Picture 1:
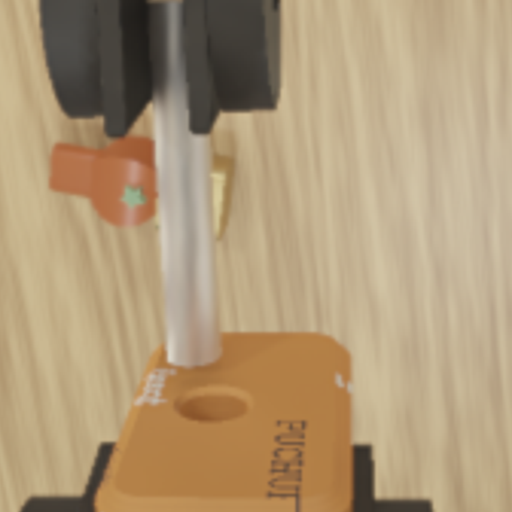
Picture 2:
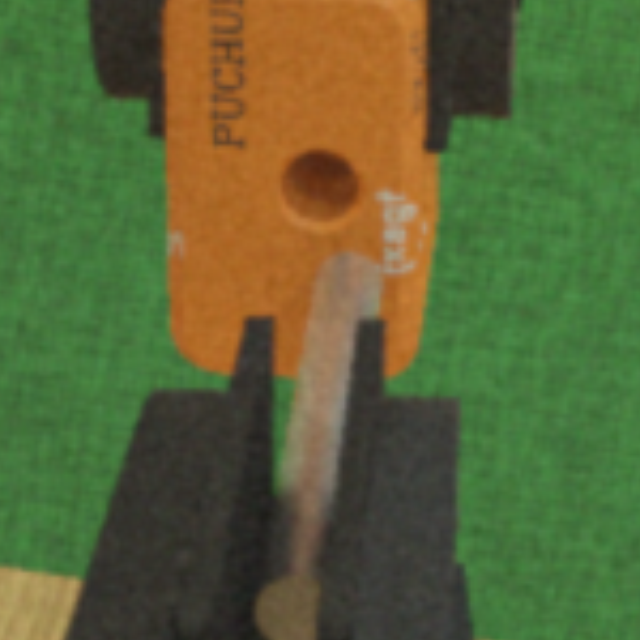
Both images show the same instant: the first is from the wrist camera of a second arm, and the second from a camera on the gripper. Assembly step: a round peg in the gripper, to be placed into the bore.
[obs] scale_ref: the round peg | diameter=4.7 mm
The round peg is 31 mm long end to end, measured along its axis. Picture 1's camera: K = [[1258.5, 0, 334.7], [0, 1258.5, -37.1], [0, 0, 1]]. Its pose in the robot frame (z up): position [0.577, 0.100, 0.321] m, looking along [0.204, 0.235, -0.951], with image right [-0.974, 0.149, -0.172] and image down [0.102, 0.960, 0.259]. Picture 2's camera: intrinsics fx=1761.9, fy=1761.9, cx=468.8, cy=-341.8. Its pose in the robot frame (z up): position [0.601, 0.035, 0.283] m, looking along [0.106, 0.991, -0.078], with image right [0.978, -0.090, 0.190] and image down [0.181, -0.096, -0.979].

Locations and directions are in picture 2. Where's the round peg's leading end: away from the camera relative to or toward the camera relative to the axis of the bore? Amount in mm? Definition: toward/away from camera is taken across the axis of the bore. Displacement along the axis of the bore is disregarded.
5.7 mm away

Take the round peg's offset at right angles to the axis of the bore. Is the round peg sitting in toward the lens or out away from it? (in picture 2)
out

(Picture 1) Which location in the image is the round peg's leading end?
(194, 355)

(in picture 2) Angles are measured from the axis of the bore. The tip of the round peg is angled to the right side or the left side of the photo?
It is angled to the left side.

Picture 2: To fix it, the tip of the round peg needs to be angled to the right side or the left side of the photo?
It needs to be angled to the right side.

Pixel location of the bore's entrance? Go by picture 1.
(213, 403)

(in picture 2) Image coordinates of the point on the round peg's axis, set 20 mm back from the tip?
(320, 472)

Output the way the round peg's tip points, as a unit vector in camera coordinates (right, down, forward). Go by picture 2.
[0.02, -0.23, 0.97]

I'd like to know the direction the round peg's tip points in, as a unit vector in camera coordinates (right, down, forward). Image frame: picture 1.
[0.04, 0.99, 0.10]

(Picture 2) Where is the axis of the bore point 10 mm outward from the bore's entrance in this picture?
(297, 269)

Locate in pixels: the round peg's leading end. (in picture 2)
(348, 282)

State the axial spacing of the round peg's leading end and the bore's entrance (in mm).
1.4

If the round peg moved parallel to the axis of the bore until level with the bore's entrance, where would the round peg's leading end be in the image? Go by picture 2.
(351, 271)

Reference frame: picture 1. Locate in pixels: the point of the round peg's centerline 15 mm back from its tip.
(185, 186)

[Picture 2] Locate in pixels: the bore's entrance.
(319, 190)

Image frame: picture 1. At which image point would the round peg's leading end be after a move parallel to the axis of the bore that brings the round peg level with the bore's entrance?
(194, 370)

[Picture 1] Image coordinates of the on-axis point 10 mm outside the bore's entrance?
(212, 285)
